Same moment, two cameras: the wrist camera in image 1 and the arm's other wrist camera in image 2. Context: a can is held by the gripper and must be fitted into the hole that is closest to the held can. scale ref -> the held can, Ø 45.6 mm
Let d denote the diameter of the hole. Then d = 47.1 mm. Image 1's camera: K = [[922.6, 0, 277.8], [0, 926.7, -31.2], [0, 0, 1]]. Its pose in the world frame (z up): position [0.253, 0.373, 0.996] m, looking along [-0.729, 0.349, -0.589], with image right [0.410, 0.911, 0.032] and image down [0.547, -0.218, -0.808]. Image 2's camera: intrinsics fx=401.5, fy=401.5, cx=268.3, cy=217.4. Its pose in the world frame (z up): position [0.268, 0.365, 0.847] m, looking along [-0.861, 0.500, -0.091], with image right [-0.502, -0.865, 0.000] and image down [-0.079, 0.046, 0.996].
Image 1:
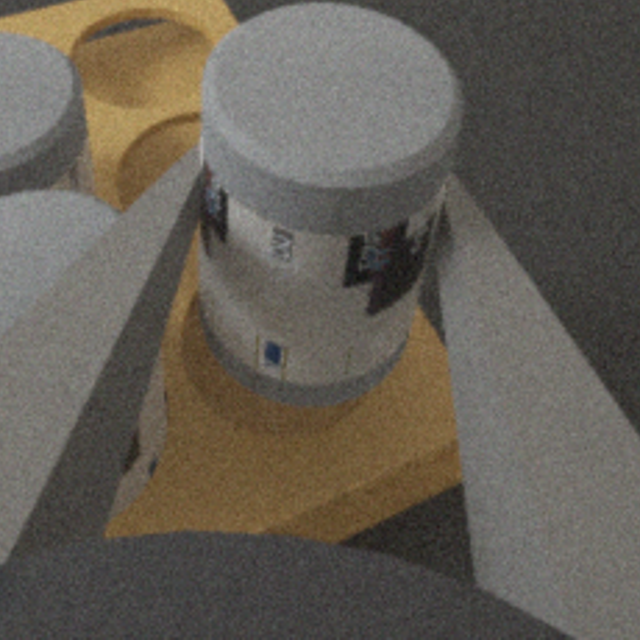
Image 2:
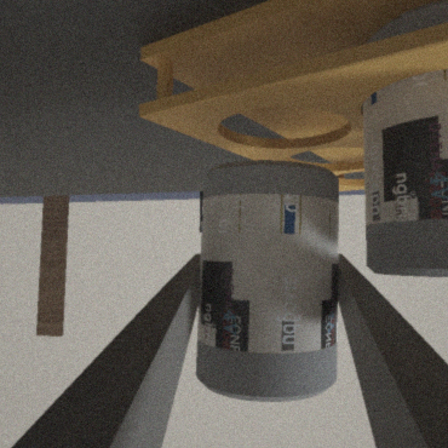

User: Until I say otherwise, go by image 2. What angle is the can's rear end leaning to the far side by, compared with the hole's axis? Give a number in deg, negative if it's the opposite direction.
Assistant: 0

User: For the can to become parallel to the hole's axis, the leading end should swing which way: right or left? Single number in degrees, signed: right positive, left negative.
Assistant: -2

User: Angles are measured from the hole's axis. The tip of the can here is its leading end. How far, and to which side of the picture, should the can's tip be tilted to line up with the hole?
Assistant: 2° to the left

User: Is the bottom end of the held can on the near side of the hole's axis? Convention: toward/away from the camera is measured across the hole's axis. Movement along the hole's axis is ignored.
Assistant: yes
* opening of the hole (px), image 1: (282, 334)
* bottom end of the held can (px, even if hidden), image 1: (304, 309)
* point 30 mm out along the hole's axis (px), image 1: (287, 252)
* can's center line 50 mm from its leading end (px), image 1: (324, 149)
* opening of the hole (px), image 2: (284, 131)
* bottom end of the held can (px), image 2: (271, 174)
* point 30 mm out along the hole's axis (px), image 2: (284, 215)
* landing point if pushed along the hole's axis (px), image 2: (271, 127)
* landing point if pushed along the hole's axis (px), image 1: (300, 351)

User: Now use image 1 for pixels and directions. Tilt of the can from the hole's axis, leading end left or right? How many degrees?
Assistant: left, 2 degrees

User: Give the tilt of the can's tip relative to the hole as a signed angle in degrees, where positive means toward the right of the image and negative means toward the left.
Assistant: -2°
